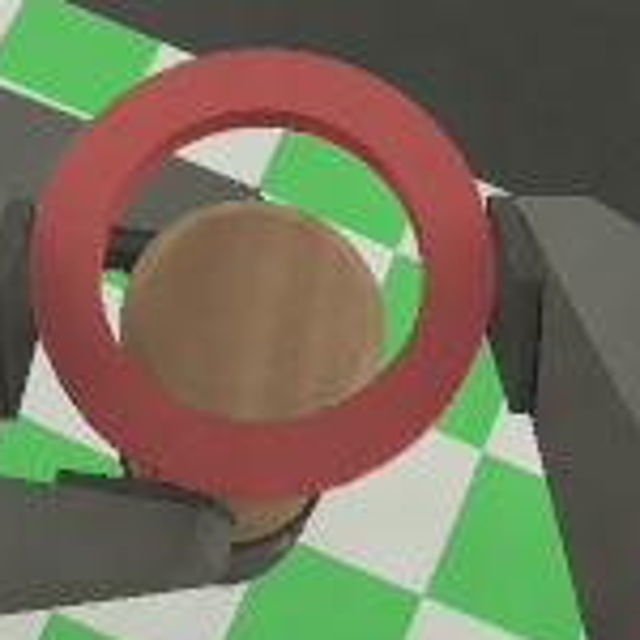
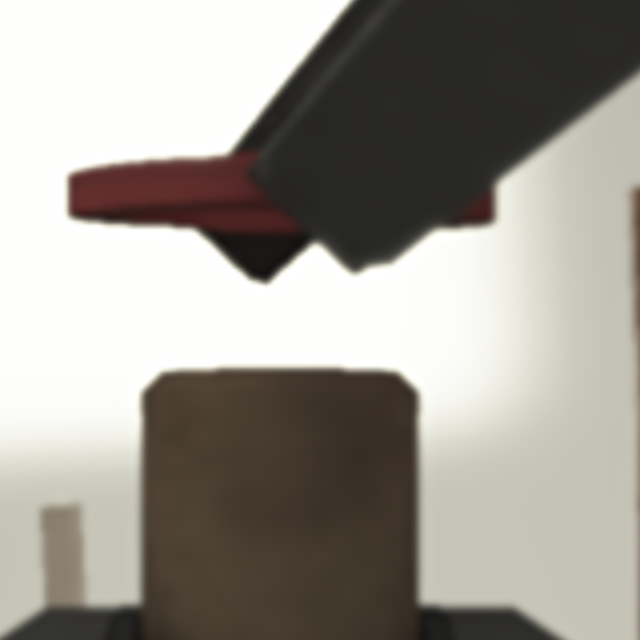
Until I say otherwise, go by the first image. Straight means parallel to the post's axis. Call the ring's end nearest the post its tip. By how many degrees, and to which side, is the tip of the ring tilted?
4° to the right
